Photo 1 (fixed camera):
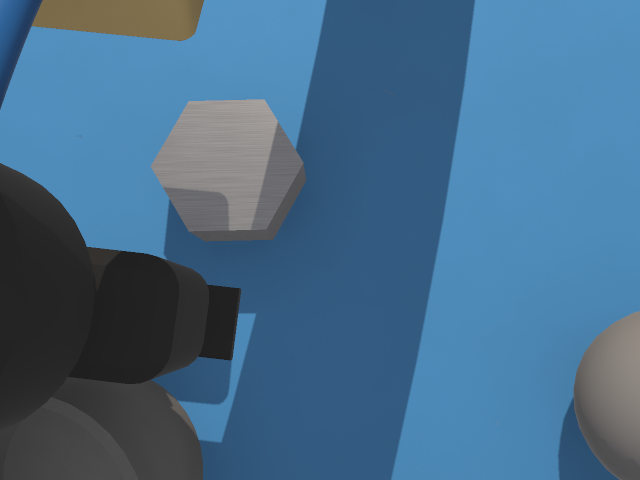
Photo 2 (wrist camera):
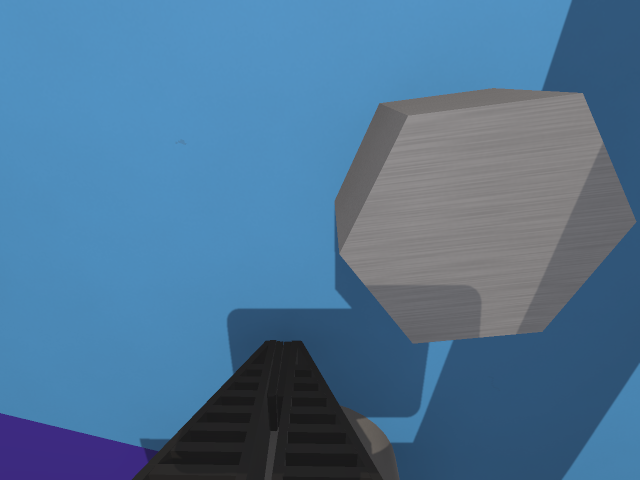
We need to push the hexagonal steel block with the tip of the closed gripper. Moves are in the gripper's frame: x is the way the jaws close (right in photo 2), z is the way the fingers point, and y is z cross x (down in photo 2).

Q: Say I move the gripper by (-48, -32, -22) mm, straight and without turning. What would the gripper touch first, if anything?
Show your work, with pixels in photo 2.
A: Path of the gripper's tip: (284, 357) to (69, 317)
Height above the table: 6 mm to 27 mm
Nothing is in the way.
Answer: Nothing

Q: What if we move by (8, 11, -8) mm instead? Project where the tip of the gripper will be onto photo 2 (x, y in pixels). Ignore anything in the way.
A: (308, 402)
